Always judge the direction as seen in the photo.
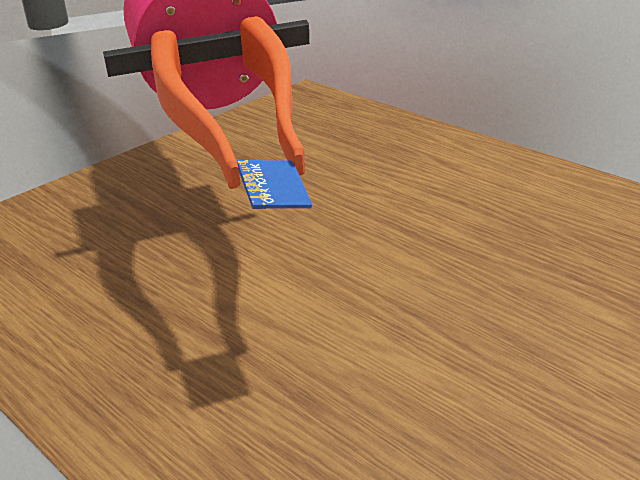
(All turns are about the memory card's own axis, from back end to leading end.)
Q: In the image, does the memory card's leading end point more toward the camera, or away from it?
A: Toward
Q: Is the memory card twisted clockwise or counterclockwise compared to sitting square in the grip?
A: Clockwise
